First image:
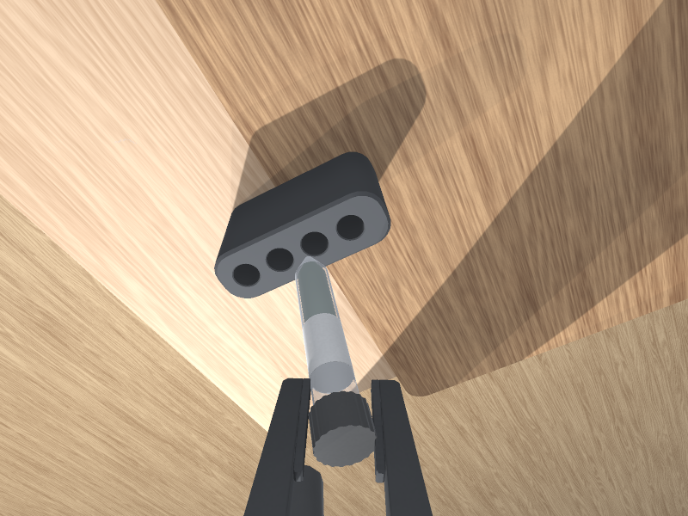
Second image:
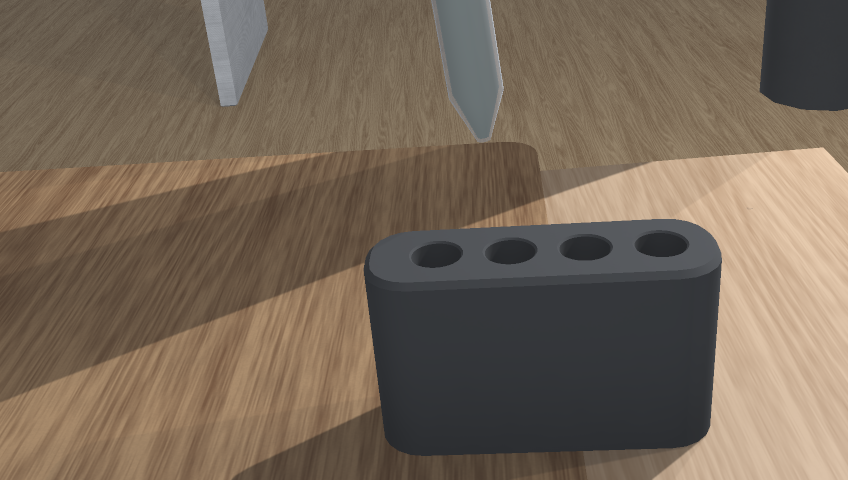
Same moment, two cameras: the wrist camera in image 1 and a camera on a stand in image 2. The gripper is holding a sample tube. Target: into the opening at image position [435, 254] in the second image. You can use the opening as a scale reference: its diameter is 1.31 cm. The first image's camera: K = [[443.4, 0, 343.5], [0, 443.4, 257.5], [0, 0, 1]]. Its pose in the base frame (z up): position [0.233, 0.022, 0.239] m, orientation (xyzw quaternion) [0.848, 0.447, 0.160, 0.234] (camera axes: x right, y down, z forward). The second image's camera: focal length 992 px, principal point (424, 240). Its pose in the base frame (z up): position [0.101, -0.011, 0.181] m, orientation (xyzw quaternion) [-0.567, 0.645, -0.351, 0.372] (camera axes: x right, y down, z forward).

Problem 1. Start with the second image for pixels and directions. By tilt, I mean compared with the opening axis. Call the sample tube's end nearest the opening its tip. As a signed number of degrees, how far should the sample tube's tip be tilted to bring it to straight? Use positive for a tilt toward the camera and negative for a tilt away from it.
-3°

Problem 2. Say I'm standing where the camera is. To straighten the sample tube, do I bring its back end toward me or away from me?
Toward

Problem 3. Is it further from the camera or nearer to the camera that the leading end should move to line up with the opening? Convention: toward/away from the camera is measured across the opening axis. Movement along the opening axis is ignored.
Further

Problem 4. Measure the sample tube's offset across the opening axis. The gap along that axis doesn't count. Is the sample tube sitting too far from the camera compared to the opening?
No

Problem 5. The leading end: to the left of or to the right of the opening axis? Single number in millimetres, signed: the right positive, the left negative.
13.6

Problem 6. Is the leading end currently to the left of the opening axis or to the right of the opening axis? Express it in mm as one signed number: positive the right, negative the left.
13.6

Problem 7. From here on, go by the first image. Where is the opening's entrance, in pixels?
(350, 227)

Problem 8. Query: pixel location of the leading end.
(308, 259)

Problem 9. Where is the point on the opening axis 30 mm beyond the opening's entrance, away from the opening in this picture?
(356, 262)

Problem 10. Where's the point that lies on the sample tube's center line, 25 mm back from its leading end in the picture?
(316, 297)

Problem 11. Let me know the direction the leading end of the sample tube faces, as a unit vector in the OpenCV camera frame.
[-0.17, -0.53, 0.83]

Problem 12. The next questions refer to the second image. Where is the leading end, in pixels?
(483, 139)

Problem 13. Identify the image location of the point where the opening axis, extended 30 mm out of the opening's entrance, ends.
(426, 148)

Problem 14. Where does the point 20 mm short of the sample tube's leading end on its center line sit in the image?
(469, 55)

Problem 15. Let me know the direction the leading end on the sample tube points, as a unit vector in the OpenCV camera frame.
[0.18, 0.88, 0.43]

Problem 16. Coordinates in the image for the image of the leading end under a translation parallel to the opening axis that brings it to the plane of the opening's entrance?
(491, 281)

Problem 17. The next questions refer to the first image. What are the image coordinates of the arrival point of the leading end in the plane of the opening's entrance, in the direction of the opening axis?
(308, 215)

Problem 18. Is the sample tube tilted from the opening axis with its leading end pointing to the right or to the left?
Left
